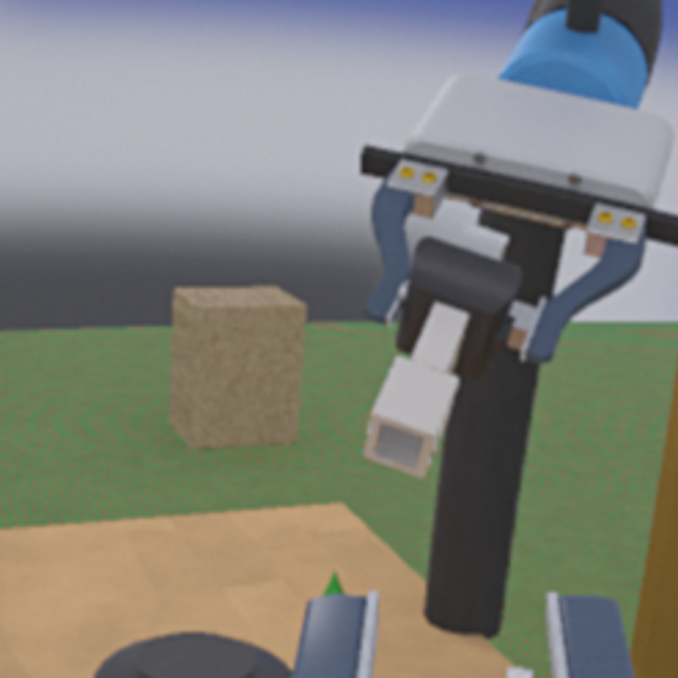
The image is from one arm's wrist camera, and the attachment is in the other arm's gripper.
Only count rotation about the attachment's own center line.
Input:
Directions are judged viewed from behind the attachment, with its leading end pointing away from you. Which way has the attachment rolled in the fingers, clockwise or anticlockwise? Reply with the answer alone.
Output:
Anticlockwise

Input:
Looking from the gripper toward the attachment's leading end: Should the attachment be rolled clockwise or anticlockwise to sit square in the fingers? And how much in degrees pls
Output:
9 deg clockwise
